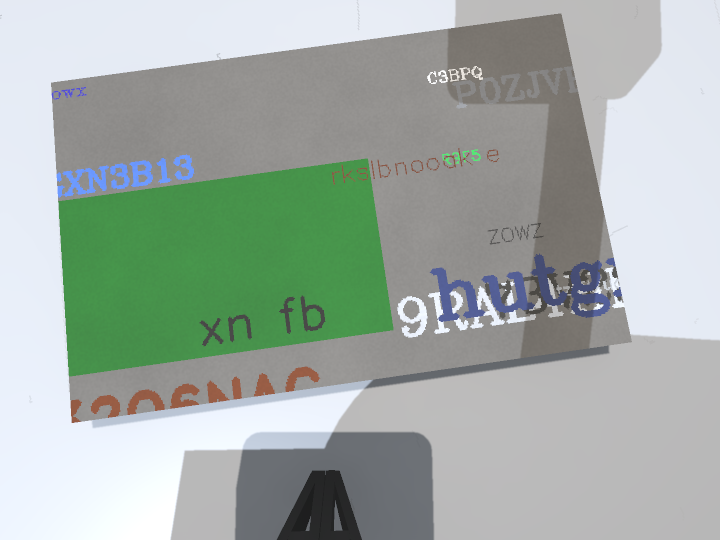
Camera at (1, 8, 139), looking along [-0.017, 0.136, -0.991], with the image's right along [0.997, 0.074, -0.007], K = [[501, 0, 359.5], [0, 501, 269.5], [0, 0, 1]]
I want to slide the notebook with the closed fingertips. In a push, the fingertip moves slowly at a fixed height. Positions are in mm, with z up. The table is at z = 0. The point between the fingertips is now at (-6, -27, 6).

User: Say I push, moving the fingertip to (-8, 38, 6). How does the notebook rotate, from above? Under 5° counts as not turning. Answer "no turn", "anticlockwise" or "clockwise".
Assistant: no turn

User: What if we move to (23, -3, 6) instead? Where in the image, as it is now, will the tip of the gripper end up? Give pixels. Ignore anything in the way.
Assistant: (447, 391)
